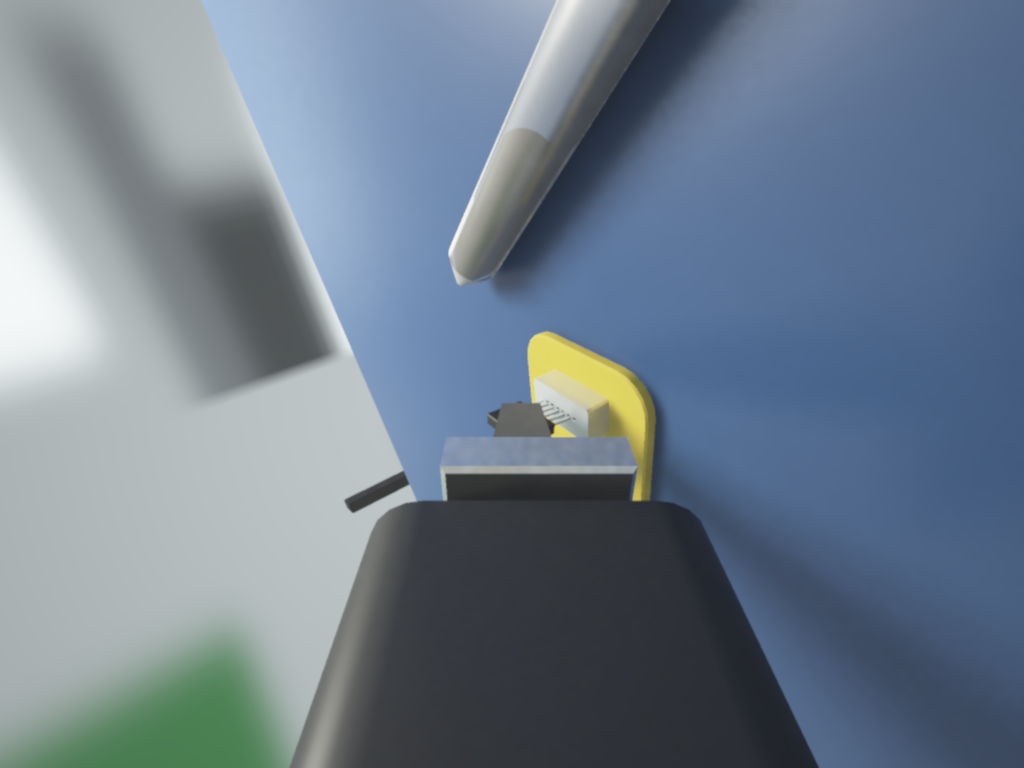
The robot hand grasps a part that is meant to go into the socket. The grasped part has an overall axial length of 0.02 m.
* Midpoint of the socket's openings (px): (560, 410)
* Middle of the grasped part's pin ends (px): (555, 408)
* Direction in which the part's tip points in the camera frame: [0.80, -0.28, 0.53]
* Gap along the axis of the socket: 0.4 mm
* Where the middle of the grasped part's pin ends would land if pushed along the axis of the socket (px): (556, 408)
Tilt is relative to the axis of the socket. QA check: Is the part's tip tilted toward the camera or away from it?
The tip is tilted 6° away from the camera.
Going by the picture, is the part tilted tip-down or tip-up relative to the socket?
tip-down
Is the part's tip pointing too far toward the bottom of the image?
Yes
